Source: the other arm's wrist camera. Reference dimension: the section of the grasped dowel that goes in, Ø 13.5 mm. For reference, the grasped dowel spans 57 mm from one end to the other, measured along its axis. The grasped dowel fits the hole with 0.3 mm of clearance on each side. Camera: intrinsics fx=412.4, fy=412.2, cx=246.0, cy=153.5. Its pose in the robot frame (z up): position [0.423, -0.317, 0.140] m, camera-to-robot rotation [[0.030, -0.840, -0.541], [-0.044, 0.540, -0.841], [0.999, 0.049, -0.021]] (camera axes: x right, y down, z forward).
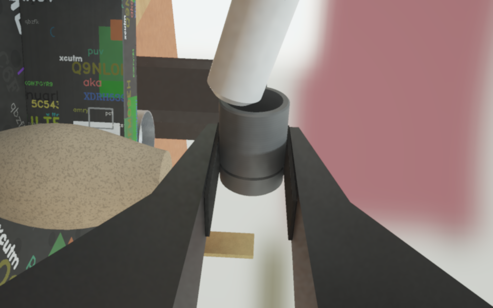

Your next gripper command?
Swing the grasped dowel's back end 17° left, pivoting on its tip. Move the grasped dowel 5.4 mm right and 1.4 mm to the far side. Then guide it straight in.
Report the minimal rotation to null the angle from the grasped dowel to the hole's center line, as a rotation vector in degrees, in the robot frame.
[0, 17, 0]
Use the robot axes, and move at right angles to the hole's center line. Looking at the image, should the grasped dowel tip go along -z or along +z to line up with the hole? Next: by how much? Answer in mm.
+z, 5.4 mm
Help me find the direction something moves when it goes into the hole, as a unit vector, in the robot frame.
[-1.00, 0.00, 0.00]
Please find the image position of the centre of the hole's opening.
(254, 99)
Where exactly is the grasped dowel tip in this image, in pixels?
(232, 95)
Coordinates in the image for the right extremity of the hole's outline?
(283, 99)
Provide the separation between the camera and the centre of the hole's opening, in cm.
10.2 cm
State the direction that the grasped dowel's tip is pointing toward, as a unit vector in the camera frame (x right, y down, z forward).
[-0.32, 0.79, 0.53]
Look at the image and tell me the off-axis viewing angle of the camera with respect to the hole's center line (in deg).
65°
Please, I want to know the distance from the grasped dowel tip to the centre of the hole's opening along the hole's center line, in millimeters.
1.5 mm
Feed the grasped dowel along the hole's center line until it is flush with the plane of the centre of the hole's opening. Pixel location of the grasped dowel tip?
(232, 101)
